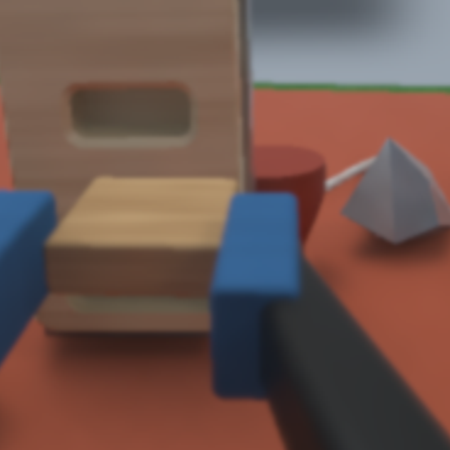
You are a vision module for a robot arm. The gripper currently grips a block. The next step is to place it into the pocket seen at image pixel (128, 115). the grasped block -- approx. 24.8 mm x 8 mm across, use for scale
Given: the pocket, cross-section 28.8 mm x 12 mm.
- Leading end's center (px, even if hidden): (166, 199)
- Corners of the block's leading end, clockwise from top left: (95, 179), (236, 181), (236, 219), (98, 218)
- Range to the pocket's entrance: 17.7 cm
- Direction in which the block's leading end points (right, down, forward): [0.04, -0.32, 0.95]
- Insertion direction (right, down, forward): [0.04, -0.32, 0.95]
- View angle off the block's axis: 22.5°
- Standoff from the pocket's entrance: 51.3 mm
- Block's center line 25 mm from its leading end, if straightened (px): (137, 263)
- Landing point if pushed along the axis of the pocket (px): (200, 124)

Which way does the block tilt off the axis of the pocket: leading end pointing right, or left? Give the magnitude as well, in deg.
0.0°

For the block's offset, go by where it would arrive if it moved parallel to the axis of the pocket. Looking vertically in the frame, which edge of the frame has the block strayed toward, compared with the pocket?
The bottom edge

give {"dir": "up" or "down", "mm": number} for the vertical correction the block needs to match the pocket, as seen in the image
{"dir": "up", "mm": 1.9}
